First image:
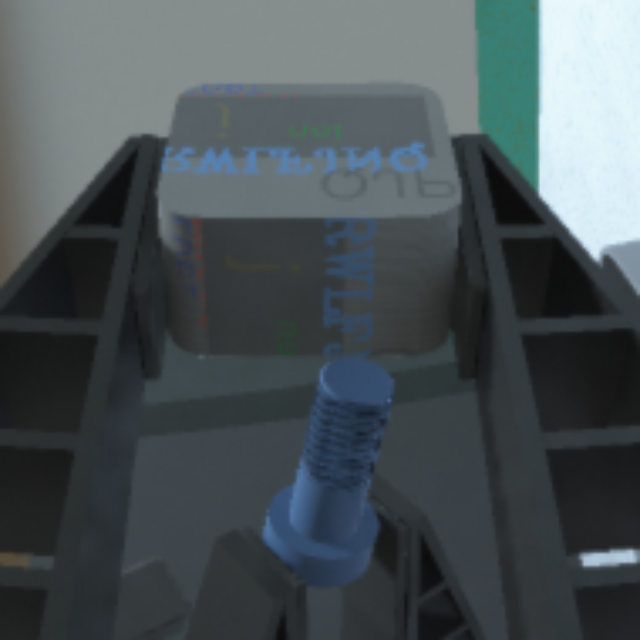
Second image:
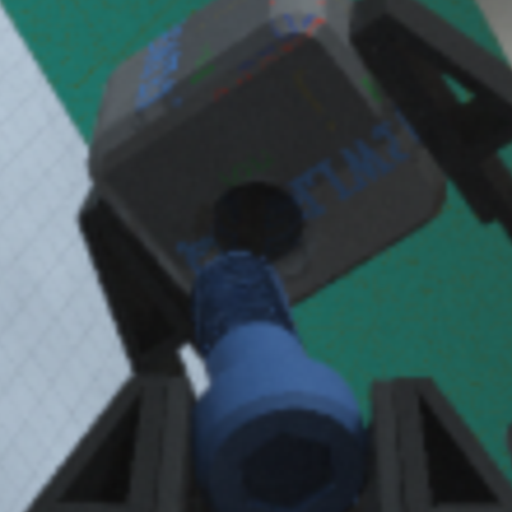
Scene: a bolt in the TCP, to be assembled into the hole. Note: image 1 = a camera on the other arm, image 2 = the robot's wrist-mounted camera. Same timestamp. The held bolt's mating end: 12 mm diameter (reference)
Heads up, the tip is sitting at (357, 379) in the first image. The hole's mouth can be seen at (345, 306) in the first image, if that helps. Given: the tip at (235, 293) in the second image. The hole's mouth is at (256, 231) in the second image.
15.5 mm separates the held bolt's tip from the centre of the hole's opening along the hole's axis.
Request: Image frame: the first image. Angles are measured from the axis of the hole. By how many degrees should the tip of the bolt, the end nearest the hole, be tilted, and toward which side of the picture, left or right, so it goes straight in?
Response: 9° to the left
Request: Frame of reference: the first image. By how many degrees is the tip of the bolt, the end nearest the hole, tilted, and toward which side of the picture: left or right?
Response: 9° to the right
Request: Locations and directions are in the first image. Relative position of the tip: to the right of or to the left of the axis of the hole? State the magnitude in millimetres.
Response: right, 2.1 mm
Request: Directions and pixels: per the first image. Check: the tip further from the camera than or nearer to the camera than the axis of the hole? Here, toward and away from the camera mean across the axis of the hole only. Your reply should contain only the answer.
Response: further
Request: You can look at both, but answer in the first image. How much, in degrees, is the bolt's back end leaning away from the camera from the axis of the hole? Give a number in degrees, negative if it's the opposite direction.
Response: -3
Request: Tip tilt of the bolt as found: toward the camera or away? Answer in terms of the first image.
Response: As found, the tip is tilted 3° away from the camera.
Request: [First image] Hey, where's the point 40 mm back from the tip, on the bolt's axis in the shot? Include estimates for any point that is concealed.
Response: (315, 551)
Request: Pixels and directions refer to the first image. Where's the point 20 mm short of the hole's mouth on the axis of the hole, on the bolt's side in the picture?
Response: (343, 405)
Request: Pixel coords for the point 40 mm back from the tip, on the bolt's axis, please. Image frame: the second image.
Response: (286, 472)
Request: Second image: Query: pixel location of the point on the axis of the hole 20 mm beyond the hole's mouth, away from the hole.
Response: (253, 309)
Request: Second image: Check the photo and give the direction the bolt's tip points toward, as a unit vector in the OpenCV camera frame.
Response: [-0.17, -0.35, 0.92]
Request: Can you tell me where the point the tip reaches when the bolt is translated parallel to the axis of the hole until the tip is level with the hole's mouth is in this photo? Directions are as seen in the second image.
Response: (239, 233)
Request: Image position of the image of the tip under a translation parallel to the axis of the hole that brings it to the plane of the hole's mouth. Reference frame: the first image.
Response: (360, 301)
